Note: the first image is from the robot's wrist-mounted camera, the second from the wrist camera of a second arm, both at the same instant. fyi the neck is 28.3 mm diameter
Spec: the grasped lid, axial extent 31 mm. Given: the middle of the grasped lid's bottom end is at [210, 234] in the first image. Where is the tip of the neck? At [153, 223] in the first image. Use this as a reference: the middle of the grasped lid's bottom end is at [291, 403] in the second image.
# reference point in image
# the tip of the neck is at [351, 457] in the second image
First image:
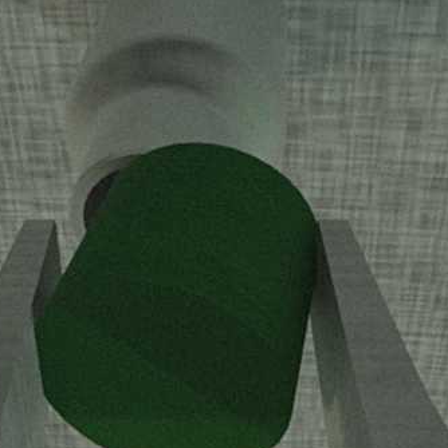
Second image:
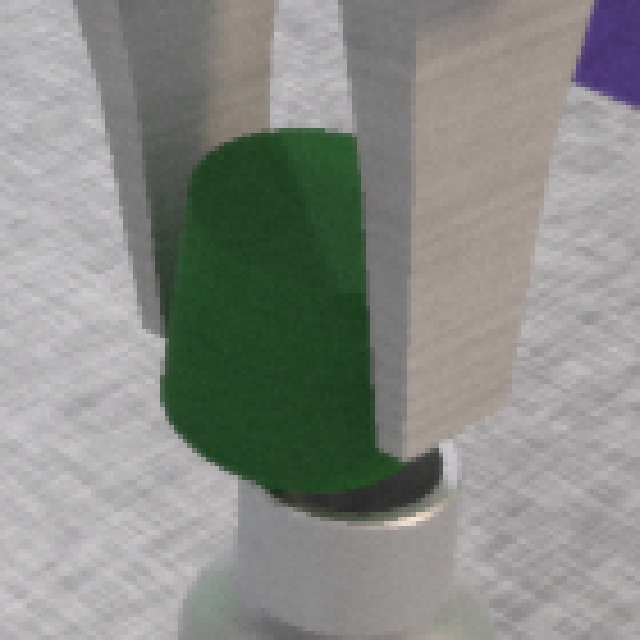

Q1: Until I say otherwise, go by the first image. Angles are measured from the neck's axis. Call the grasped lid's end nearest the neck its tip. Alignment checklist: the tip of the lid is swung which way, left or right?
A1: right
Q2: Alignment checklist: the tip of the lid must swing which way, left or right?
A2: left
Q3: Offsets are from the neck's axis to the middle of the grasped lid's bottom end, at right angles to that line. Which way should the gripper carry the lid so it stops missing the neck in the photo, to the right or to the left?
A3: It should carry it to the left.
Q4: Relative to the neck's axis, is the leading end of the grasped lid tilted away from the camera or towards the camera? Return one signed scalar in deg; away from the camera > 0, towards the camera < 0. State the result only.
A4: -1
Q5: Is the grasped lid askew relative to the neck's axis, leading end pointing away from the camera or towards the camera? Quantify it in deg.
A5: 1° towards
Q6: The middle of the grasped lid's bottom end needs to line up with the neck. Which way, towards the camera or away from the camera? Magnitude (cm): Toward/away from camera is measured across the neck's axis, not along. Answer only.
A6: 0.30 cm away
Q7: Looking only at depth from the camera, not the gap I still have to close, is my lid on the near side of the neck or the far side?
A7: It's on the near side.
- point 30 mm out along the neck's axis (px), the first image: [122, 362]
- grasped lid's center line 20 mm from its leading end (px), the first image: [178, 323]
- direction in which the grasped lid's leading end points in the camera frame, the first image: [0.23, -0.55, 0.81]
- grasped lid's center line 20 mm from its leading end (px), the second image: [316, 279]
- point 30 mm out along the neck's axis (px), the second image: [369, 253]
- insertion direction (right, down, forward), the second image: [0.01, 0.86, 0.51]
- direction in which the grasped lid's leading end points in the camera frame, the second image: [-0.08, 0.80, 0.59]
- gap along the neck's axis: 0.40 cm
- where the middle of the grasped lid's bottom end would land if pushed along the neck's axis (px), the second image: [290, 428]
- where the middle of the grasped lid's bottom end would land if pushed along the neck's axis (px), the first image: [212, 218]
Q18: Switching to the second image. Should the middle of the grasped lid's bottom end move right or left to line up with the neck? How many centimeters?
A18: 0.81 cm right
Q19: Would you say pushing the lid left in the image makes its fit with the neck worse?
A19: Yes
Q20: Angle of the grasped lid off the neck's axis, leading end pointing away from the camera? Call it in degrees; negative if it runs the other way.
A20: 5
